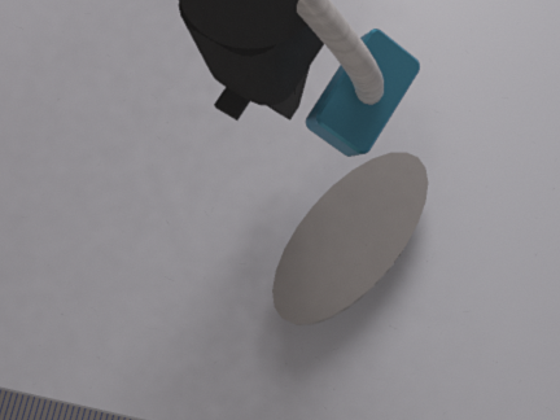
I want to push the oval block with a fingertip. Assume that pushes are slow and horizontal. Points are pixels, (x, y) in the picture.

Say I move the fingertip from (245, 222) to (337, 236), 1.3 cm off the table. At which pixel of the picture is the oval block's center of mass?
(351, 239)

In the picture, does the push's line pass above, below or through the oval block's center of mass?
Through it

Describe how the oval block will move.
It slides along with almost no turn.
